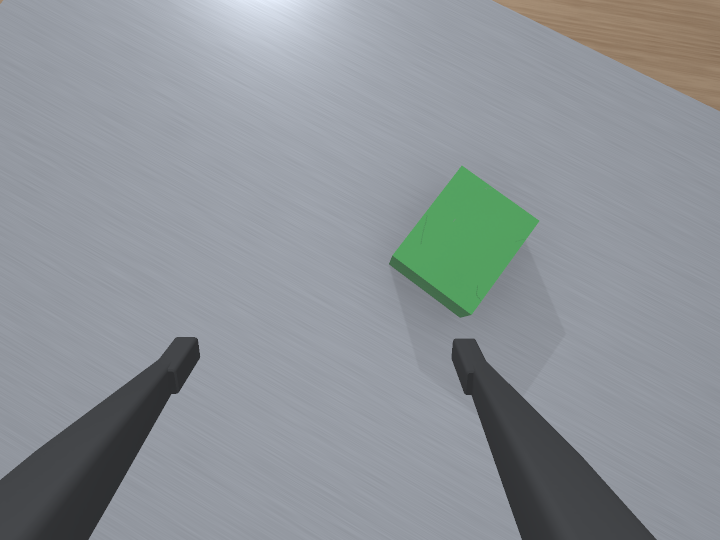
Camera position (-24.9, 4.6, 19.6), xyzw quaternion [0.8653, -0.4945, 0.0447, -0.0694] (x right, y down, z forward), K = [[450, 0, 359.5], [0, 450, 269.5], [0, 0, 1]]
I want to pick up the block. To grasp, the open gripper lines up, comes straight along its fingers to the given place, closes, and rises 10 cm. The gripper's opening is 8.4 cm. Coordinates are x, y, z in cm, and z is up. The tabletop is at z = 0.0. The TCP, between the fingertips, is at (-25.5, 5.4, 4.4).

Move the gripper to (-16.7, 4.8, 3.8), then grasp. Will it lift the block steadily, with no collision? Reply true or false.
false

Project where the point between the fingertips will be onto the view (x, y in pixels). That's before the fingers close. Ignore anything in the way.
(462, 149)

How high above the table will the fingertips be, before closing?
3.8 cm
